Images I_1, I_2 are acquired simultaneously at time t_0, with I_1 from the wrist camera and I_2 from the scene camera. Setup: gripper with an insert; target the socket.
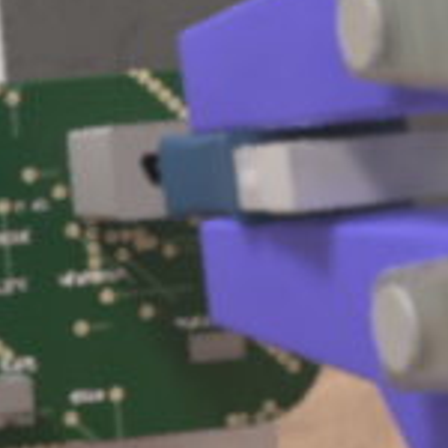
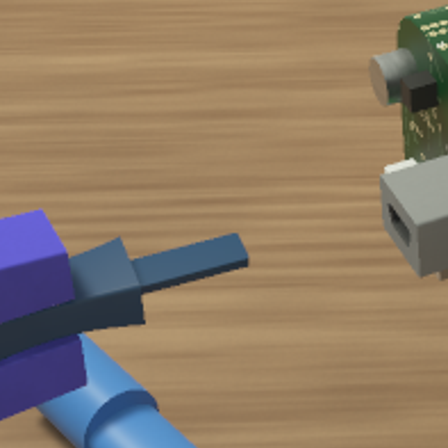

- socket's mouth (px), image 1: (180, 167)
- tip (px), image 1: (194, 171)
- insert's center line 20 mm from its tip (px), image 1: (257, 170)
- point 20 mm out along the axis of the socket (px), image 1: (250, 164)
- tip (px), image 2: (244, 250)
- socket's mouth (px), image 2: (399, 226)
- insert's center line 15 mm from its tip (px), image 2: (133, 279)
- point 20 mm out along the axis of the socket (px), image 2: (260, 269)
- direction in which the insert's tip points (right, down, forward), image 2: [0.91, -0.19, 0.37]
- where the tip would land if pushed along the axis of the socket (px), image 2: (385, 207)
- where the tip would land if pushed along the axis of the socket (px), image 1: (128, 173)
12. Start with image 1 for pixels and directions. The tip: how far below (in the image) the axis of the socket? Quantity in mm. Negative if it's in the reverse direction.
0
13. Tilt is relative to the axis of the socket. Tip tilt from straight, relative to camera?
4.0° away from the camera.
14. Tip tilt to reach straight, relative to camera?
4.0° toward the camera.
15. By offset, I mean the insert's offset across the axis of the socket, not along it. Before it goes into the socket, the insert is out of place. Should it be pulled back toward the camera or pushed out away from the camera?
Pushed out
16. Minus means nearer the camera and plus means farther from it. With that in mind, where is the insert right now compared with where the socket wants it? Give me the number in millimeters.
-5 mm
